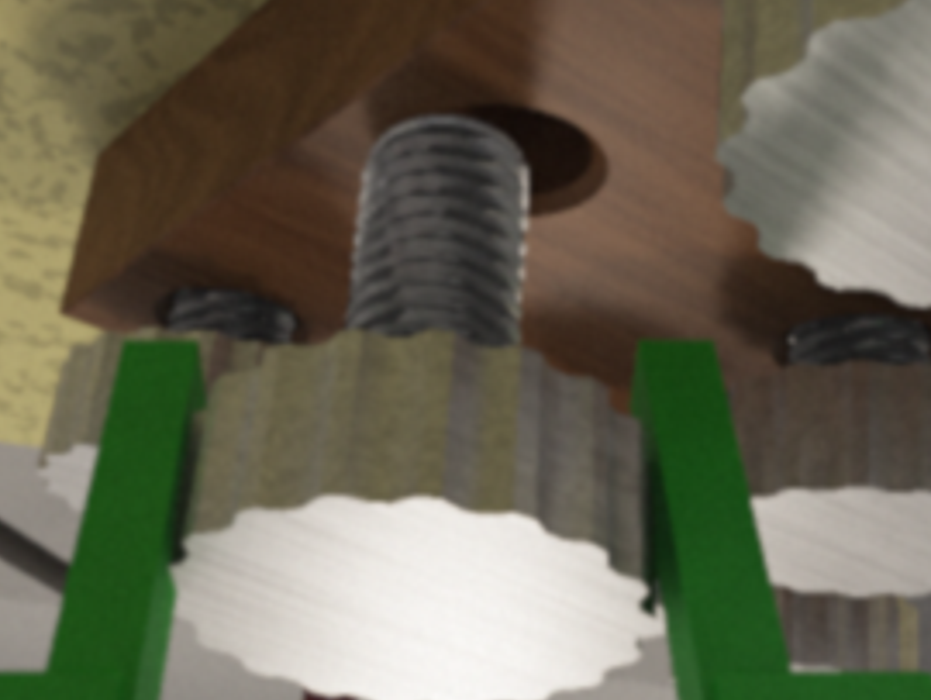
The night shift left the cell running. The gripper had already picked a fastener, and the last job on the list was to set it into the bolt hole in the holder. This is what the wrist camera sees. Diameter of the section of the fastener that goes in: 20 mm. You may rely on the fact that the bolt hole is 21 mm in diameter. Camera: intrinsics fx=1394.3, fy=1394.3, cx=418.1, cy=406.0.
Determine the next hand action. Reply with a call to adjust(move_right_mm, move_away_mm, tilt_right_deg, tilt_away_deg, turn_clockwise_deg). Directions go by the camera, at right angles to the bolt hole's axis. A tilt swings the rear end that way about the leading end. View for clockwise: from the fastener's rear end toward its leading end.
adjust(6.9, 0.6, -2, 10, 0)
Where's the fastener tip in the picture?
(447, 168)
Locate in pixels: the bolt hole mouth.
(505, 164)
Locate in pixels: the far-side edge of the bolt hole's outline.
(498, 208)
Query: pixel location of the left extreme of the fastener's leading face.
(372, 161)
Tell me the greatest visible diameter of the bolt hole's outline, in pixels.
173
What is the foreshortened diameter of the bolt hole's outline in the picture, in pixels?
94
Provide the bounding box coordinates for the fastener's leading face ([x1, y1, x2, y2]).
[372, 114, 522, 217]
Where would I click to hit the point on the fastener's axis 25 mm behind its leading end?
(432, 336)
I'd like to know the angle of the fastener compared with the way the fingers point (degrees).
14.6
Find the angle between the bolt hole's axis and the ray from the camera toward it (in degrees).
57.5
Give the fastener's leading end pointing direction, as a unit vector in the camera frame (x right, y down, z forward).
[0.08, -0.84, 0.54]
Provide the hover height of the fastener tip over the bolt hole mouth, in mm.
1.8
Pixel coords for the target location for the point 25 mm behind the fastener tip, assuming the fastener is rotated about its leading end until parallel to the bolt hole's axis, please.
(422, 355)
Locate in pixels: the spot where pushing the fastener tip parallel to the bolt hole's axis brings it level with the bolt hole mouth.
(448, 155)
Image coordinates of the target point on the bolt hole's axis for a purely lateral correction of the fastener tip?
(503, 177)
